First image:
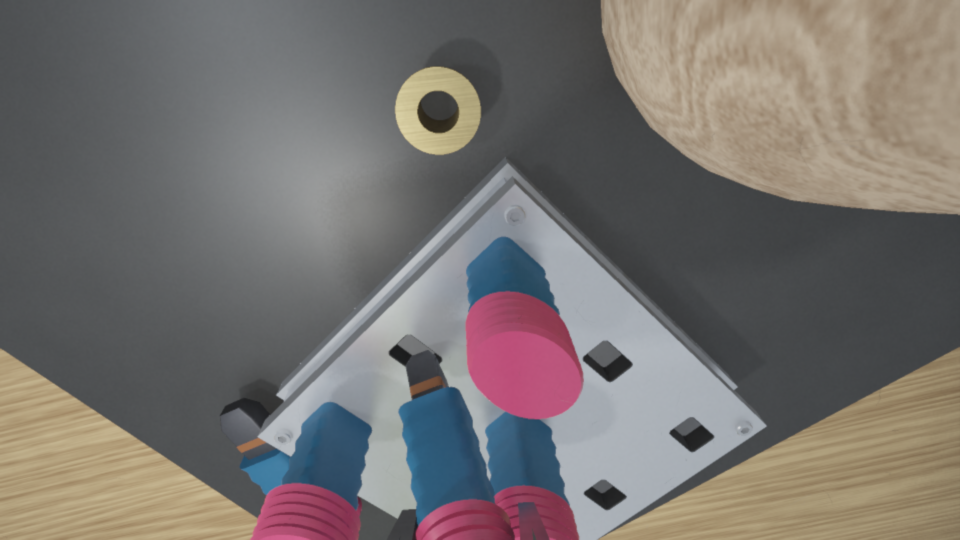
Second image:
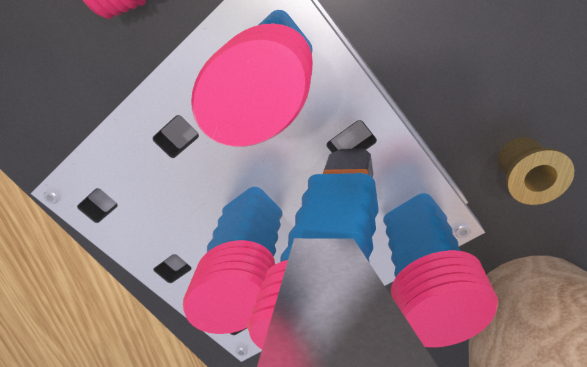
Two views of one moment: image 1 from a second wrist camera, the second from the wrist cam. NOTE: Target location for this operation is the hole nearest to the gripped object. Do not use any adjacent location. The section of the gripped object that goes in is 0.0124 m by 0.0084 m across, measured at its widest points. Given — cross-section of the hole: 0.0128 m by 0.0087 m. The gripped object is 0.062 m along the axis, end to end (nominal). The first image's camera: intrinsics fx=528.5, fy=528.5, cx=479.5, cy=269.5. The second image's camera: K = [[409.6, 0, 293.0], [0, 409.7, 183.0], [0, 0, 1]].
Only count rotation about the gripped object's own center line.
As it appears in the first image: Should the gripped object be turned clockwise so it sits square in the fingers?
yes
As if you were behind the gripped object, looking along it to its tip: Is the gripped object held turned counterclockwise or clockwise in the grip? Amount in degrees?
counterclockwise, 9.1 degrees
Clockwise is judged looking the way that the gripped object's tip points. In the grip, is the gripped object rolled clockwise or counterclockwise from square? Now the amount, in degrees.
counterclockwise, 9.1 degrees
